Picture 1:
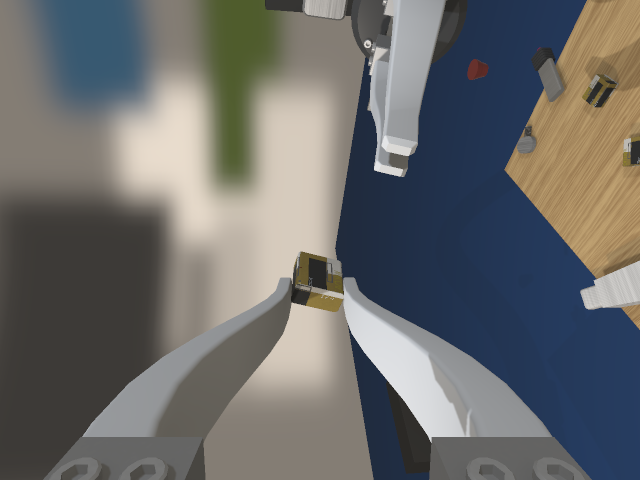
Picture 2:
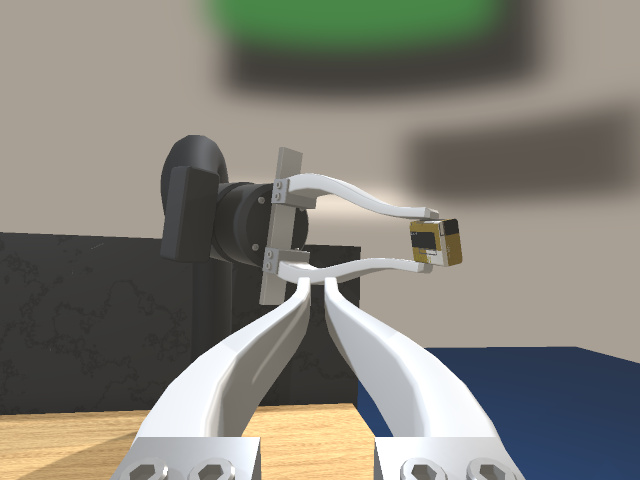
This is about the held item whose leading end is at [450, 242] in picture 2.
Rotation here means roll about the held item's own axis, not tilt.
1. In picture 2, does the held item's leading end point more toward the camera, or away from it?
toward
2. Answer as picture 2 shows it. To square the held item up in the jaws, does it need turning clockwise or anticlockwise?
clockwise
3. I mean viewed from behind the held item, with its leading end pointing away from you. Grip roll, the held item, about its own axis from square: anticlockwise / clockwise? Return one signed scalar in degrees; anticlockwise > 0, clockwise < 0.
-17
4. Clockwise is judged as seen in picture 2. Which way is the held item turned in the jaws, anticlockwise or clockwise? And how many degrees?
anticlockwise, 17 degrees
